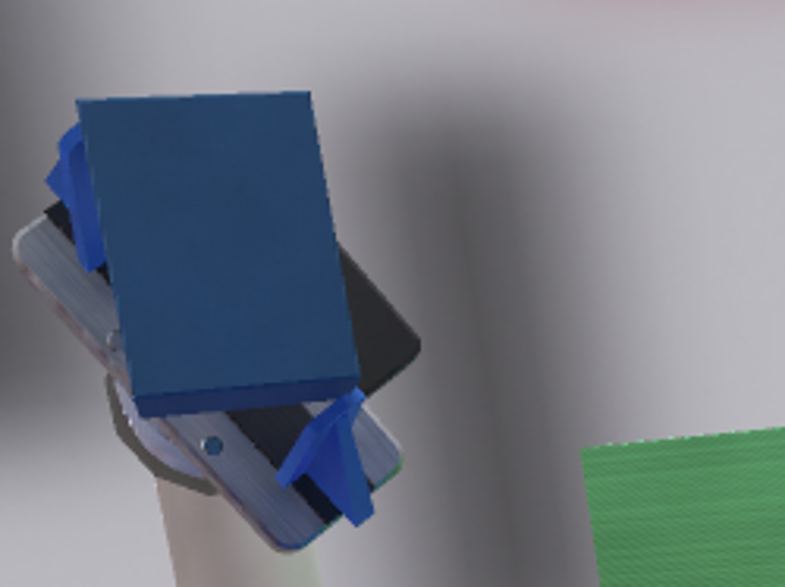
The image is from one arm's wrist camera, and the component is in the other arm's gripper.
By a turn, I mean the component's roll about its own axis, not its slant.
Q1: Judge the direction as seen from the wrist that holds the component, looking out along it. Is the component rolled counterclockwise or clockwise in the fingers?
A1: counterclockwise

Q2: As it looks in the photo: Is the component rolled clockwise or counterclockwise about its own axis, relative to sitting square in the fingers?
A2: clockwise

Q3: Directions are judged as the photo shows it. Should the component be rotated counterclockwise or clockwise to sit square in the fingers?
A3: counterclockwise
